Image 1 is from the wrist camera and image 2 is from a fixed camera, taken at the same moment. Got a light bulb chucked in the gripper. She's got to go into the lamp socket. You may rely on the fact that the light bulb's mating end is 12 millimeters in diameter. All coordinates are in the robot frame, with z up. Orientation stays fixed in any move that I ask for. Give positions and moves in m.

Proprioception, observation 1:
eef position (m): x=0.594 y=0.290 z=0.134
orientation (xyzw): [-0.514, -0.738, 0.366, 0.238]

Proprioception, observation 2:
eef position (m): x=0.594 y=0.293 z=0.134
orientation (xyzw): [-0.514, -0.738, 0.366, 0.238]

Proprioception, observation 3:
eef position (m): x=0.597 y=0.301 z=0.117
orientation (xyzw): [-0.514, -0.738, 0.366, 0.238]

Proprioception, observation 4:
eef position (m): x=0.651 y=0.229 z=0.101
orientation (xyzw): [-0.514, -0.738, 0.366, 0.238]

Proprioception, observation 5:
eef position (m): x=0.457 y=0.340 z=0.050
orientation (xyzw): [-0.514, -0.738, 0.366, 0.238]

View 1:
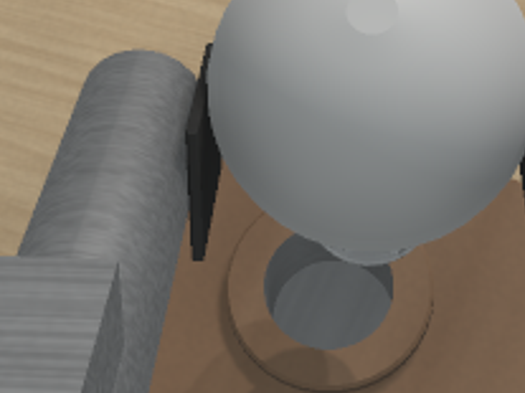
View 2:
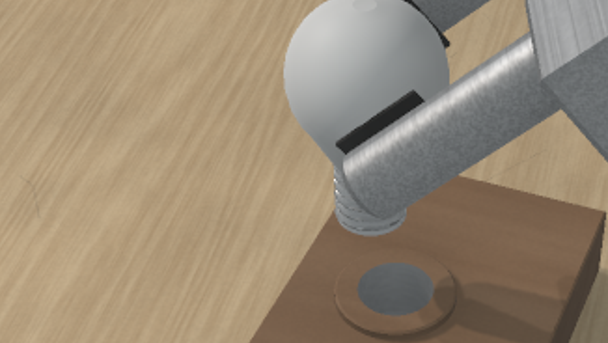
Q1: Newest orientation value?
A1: [-0.514, -0.738, 0.366, 0.238]
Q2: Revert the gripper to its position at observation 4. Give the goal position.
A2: x=0.651 y=0.229 z=0.101
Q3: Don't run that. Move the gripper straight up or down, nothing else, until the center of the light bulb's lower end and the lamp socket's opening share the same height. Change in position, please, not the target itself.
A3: x=0.000 y=0.000 z=-0.013
